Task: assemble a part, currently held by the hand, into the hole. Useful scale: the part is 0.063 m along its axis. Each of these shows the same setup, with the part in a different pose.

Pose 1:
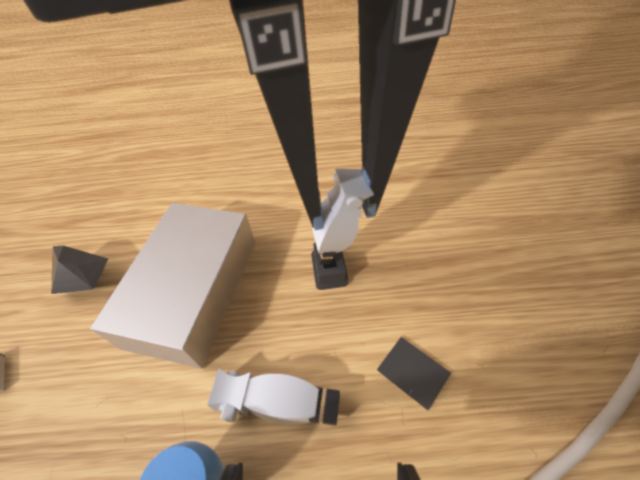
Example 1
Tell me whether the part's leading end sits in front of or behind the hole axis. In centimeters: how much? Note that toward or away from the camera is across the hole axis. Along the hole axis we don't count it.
0.05 cm in front
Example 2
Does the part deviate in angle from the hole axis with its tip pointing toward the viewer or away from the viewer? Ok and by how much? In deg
0.6° toward
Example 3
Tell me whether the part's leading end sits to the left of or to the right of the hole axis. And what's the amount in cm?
0.46 cm left
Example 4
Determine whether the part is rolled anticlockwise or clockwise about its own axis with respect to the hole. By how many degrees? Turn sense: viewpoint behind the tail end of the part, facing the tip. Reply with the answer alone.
5.9° anticlockwise
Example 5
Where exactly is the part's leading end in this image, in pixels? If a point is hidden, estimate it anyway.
(321, 254)
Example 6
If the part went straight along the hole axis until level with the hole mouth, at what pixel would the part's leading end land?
(321, 257)
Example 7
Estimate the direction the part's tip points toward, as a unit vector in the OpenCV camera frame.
[-0.25, 0.60, 0.76]

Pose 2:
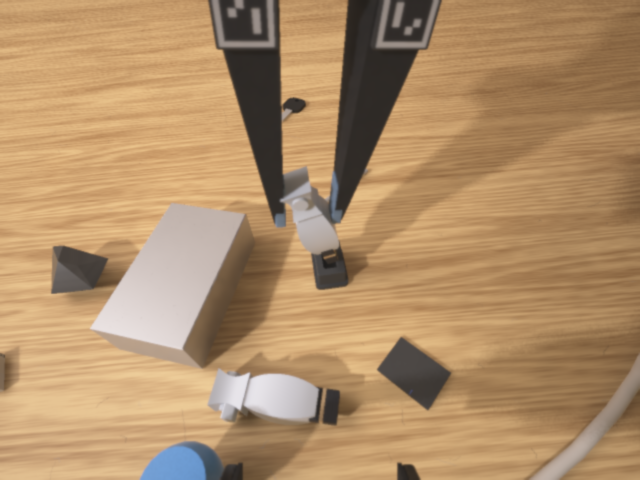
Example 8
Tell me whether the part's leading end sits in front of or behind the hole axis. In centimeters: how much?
0.16 cm in front
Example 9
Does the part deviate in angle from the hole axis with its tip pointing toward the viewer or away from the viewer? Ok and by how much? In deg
1.2° away
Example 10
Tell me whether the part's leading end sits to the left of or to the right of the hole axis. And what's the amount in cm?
0.16 cm right
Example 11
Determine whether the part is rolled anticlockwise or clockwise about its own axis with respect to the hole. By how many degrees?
0.0°
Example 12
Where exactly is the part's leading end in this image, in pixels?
(331, 252)
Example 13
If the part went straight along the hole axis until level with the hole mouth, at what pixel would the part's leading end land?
(331, 258)
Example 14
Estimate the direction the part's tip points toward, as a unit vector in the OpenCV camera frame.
[0.31, 0.55, 0.78]

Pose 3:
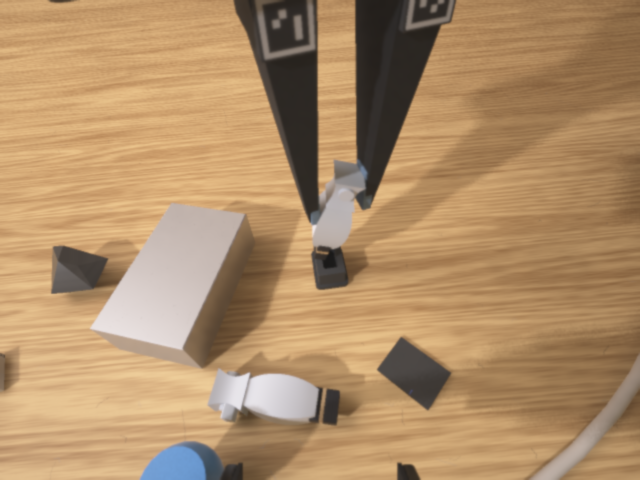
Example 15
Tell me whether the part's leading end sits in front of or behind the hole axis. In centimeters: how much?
0.19 cm behind
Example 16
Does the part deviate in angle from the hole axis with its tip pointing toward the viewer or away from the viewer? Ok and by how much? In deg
1.7° toward
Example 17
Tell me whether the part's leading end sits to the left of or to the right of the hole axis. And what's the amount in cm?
0.57 cm left
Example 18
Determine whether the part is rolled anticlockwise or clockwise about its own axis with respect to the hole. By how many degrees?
7.5° clockwise
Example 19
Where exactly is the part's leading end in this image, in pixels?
(319, 250)
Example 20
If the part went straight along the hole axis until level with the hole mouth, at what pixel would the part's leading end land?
(319, 254)
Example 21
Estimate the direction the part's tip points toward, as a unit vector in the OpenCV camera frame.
[-0.23, 0.61, 0.75]

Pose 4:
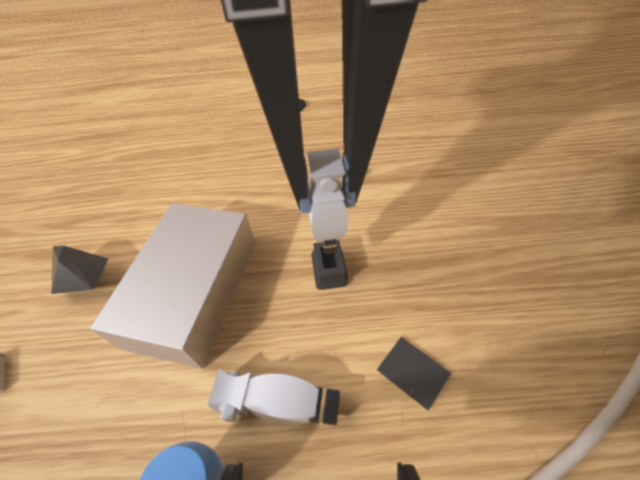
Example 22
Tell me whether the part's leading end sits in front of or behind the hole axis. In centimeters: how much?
0.00 cm
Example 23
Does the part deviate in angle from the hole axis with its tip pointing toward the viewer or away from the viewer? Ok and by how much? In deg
0.0°
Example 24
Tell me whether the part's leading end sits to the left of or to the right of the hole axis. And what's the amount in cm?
0.00 cm
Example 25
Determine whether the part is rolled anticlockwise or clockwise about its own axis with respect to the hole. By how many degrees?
0.0°
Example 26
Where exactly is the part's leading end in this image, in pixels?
(328, 243)
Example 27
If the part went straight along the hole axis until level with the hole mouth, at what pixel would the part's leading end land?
(328, 256)
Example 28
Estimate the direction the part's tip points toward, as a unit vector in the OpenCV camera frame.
[0.04, 0.60, 0.80]

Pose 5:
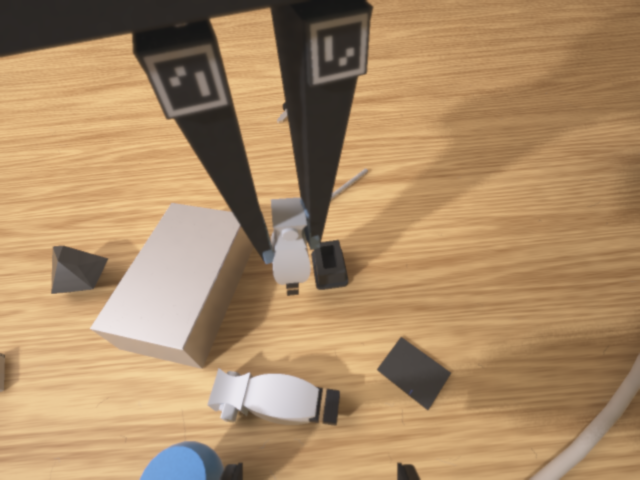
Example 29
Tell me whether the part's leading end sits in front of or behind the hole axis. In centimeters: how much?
1.75 cm in front
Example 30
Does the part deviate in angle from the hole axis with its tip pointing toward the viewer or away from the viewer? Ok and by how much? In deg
1.8° toward
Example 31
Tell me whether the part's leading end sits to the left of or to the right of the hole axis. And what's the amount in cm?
2.47 cm left
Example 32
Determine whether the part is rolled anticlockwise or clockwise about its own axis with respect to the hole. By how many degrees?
0.1° anticlockwise
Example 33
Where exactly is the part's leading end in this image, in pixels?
(291, 284)
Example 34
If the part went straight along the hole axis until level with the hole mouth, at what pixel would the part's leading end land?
(292, 285)
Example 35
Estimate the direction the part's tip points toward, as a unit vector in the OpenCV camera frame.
[-0.04, 0.63, 0.77]

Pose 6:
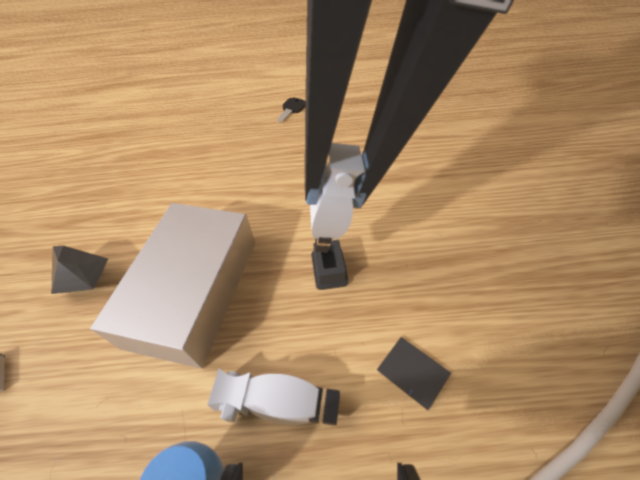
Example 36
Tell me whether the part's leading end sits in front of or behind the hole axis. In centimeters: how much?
0.25 cm in front
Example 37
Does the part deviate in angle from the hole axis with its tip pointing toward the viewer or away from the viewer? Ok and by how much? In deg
0.9° toward
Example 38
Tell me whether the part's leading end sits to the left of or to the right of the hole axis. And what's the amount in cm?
0.45 cm left
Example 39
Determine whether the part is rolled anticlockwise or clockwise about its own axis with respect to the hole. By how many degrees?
4.2° clockwise
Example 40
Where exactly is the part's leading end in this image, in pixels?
(320, 242)
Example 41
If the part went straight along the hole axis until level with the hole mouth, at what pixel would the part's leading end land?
(322, 260)
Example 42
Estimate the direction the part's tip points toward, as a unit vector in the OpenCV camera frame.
[-0.17, 0.61, 0.77]

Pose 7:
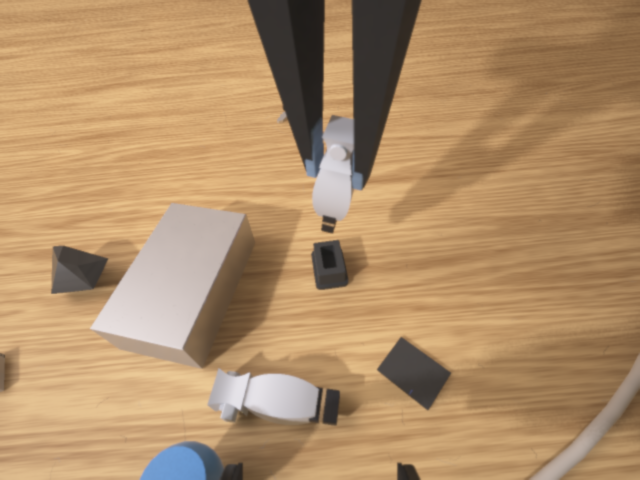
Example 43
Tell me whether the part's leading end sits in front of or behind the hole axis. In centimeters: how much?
0.46 cm behind
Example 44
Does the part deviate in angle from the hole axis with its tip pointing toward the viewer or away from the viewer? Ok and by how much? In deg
0.9° toward
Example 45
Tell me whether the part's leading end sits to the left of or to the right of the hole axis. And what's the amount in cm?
0.13 cm right
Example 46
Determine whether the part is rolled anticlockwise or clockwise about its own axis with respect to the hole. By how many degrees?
22.2° clockwise
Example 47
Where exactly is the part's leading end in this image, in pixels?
(329, 223)
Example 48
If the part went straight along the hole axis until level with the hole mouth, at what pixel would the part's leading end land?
(330, 250)
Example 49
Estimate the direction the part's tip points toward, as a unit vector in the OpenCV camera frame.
[-0.07, 0.61, 0.79]

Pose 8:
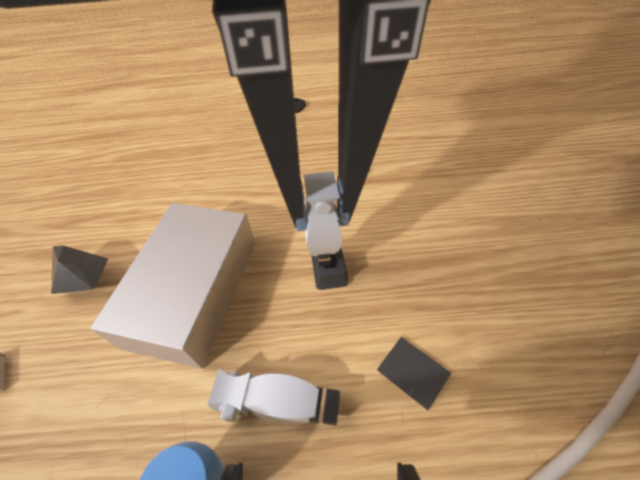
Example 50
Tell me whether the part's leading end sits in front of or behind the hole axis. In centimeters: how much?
0.05 cm in front
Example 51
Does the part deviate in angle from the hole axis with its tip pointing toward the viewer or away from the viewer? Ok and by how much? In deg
1.9° away
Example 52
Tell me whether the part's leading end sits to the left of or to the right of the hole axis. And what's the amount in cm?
0.38 cm left
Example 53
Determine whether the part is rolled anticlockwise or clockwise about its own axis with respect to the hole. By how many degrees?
0.0°
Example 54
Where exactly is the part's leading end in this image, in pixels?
(322, 256)
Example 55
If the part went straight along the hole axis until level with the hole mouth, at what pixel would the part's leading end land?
(322, 257)
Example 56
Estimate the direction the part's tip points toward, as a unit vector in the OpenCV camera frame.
[0.02, 0.57, 0.82]
